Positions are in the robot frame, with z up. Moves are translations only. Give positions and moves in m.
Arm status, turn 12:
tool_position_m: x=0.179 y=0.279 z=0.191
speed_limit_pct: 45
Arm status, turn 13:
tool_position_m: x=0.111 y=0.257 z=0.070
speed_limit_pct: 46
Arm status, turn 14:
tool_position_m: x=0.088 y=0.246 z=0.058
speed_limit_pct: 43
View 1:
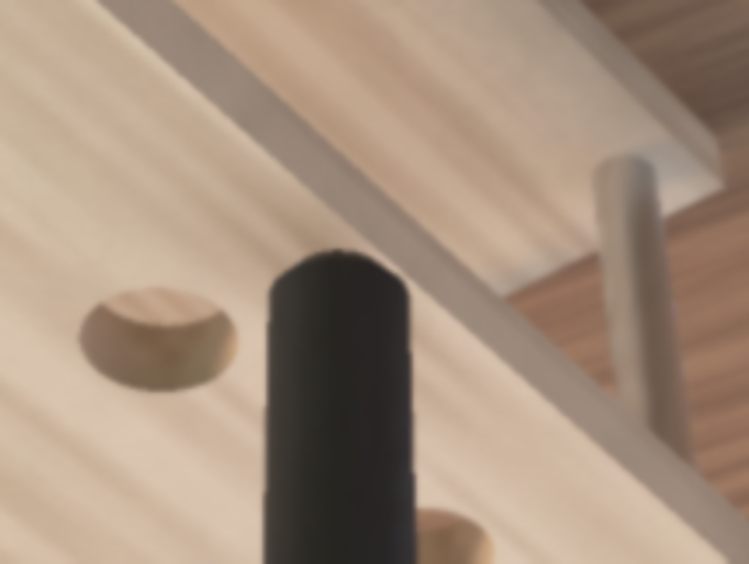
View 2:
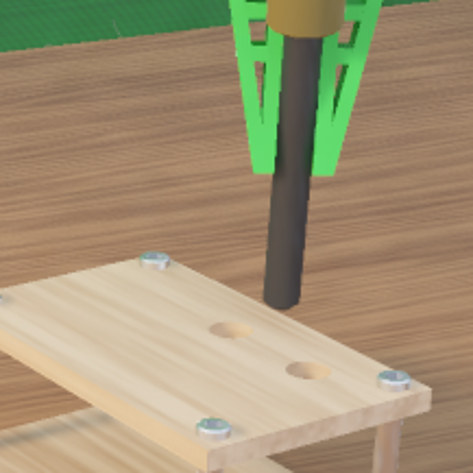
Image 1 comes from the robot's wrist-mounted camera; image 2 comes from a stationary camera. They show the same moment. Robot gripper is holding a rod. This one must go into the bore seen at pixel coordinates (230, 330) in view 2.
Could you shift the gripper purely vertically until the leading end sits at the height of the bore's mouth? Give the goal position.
x=0.088 y=0.246 z=0.055

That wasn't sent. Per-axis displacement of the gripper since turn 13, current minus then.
x=-0.023 y=-0.011 z=-0.012

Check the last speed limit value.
43%

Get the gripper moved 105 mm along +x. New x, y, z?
x=0.193 y=0.246 z=0.058
